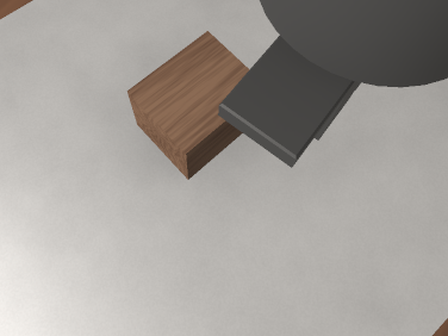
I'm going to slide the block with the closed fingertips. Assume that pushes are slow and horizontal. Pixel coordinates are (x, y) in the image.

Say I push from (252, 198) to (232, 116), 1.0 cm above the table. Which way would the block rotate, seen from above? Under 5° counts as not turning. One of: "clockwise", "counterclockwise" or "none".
counterclockwise
